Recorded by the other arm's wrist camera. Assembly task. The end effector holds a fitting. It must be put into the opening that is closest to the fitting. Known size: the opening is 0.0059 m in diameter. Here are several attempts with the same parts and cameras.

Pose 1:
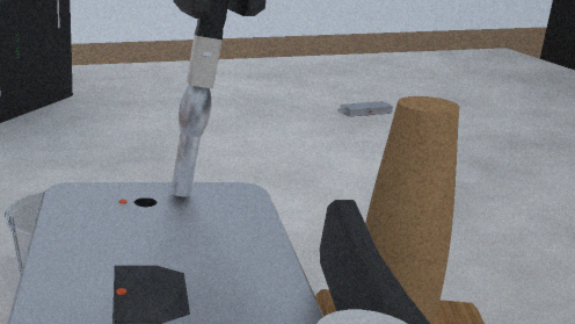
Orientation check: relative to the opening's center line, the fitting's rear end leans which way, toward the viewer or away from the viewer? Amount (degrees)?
Away, 9°

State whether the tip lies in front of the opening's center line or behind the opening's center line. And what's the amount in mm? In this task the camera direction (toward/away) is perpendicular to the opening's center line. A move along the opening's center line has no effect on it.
Behind, 4.4 mm

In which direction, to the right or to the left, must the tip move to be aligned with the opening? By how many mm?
Left, 8.8 mm
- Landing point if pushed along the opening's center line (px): [180, 196]

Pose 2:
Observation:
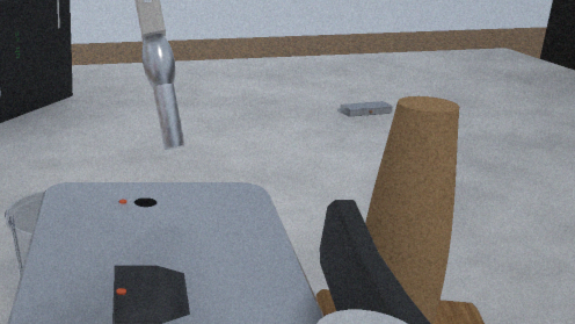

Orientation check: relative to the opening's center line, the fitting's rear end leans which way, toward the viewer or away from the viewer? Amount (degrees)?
Away, 25°

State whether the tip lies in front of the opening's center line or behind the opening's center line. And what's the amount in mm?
Behind, 2.4 mm

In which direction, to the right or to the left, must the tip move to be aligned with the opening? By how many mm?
Left, 7.1 mm
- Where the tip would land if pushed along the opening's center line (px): [173, 199]
